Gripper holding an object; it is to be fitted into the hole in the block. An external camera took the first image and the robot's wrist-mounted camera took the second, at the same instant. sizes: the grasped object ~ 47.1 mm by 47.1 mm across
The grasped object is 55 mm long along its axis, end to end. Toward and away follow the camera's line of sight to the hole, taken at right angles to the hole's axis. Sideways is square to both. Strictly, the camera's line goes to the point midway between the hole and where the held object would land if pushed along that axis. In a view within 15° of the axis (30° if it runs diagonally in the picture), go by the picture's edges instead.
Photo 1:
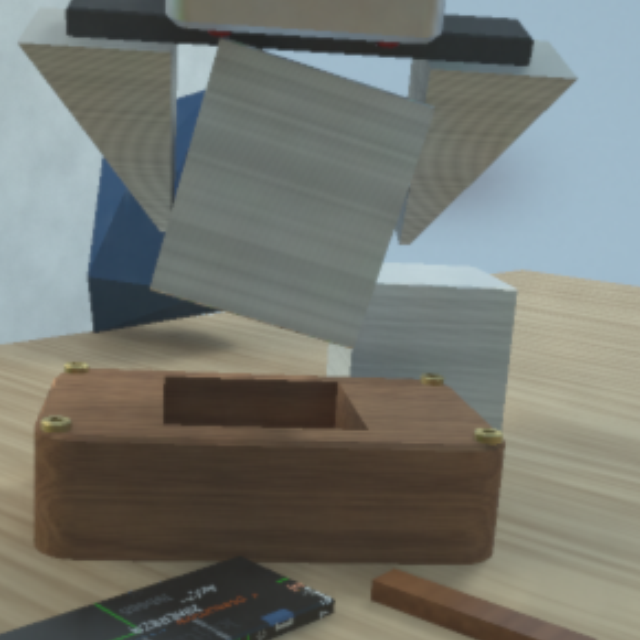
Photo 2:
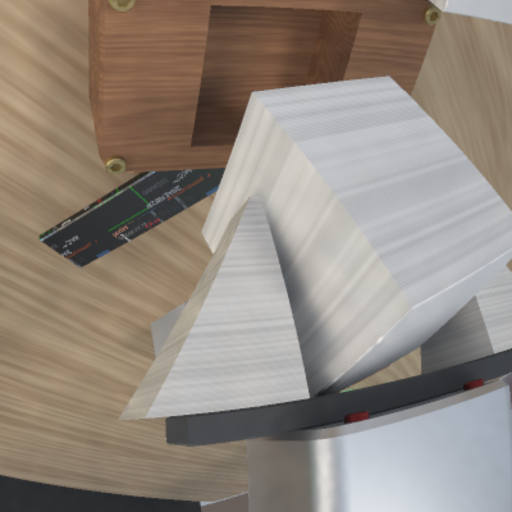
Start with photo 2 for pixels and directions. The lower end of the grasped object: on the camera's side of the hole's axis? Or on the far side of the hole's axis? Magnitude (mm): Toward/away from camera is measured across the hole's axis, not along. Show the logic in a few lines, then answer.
Photo 2: leading end at (296, 154), hole at (276, 81)
Photo 1: leading end at (252, 298), hole at (259, 401)
Let g be the gap along the axis, d the offset away from photo 2's camera, and s the offset to the right in photo 2
s ≈ -5.8 mm
In photo 2 it looks 18.8 mm out along the axis: 0.66 g + 0.75 d + 0.02 s = 18.8
In photo 1 it looks 24.9 mm out along the axis: 0.97 g - 0.18 d + 0.18 s = 24.9
Solving: g = 27.0 mm, d = 1.4 mm
Answer: Far side, 1.4 mm

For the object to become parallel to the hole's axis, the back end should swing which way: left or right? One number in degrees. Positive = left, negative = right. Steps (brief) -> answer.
Leading end at (296, 154)
50 mm back along its center line: (407, 313)
If it were straight, that would be at (374, 319)
The difference has a component of 32.5 px right
At about 4.58 px/mm, that's 32.5 / 4.58 = 7.1 mm
Its back end leans asin(7.1 / 50) = 8° that way, so its leading end points left
Answer: 8

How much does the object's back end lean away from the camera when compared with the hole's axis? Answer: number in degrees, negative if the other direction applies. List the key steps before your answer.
If it were straight, the object would be seen about 49° from end-on
It's seen about 61° from end-on
Its back end leans 61 - 49 = 12° away from the camera, so its leading end points towards the camera
Answer: 12

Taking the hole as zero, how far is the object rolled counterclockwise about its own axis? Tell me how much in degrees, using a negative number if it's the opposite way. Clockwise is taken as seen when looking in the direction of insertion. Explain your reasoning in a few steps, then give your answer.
Across its leading end, its midline runs from (268, 213) to (328, 81)
Matched to the hole, that would run from (272, 212) to (323, 82)
So it's rolled about 4° clockwise
Answer: -4
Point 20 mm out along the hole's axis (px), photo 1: (263, 323)
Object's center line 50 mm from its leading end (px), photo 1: (315, 93)
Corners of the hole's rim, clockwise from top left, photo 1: (163, 376), (338, 381), (369, 430), (163, 424)
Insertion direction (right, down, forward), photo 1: [-0.06, 0.97, 0.25]
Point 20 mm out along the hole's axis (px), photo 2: (302, 123)
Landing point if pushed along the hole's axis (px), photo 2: (262, 95)
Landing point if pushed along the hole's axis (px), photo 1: (246, 405)
